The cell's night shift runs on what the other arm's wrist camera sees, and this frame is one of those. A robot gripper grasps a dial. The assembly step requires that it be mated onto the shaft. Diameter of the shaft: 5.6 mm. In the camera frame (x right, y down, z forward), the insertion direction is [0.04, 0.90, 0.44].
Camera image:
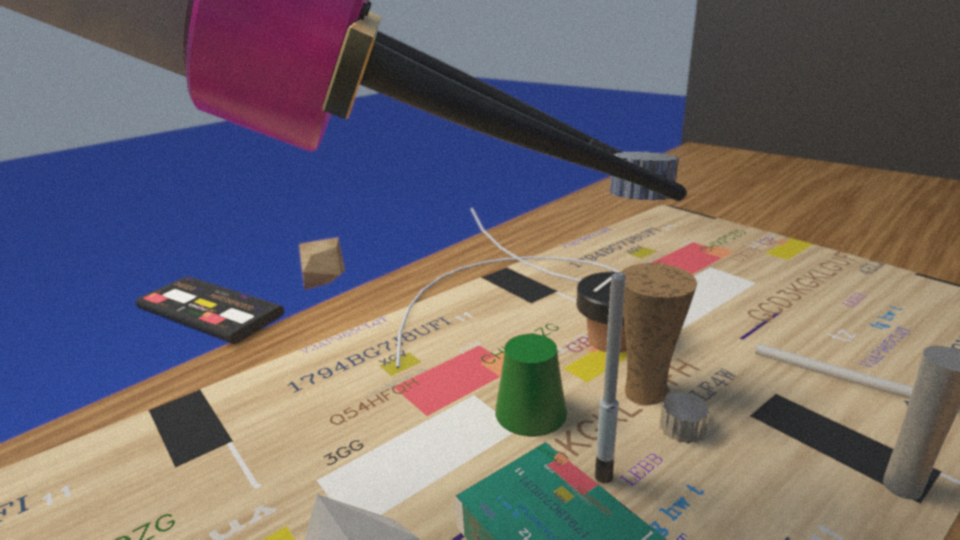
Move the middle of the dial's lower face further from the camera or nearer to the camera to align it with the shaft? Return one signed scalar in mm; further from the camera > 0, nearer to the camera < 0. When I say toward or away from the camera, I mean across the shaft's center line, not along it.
-5.5
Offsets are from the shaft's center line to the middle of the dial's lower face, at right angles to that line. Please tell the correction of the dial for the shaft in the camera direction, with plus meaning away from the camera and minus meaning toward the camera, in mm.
-5.5 mm
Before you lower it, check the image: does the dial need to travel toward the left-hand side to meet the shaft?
Yes
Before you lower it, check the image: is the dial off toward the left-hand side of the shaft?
No
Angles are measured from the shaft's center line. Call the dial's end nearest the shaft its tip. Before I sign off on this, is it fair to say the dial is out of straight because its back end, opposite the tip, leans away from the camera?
Yes
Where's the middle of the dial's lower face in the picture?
[641, 194]
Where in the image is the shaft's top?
[618, 274]
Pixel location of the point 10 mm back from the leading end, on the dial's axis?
[644, 167]
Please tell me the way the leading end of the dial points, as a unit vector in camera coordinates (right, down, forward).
[-0.02, 0.94, 0.33]
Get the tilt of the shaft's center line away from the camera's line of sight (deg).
64 degrees
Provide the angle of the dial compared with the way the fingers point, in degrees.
68 degrees
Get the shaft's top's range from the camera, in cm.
23.6 cm
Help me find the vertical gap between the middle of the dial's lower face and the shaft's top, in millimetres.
31.5 mm
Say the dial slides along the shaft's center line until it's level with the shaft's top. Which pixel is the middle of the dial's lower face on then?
[634, 269]
